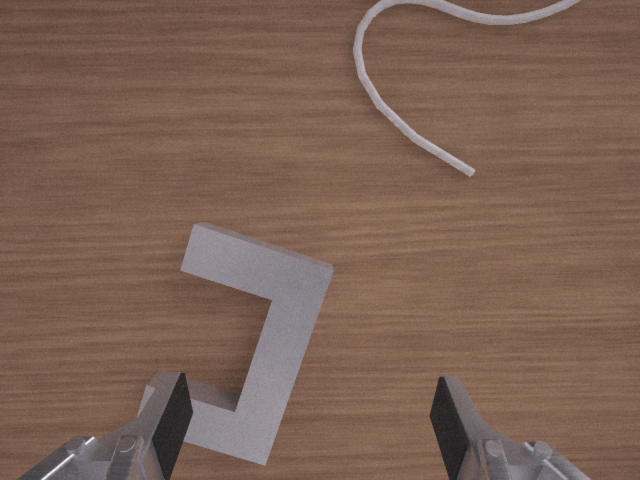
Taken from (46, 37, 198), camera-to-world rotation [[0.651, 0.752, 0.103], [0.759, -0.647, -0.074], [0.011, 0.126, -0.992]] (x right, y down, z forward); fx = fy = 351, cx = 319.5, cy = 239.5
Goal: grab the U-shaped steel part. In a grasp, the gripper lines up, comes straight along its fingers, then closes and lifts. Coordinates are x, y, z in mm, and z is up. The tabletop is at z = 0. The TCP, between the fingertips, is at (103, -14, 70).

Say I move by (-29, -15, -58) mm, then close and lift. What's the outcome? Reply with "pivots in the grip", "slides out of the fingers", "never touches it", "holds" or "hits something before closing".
holds

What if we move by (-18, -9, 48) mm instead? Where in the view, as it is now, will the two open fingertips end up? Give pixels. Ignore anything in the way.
(43, 473) and (426, 477)

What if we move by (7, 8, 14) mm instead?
(204, 415) and (476, 419)
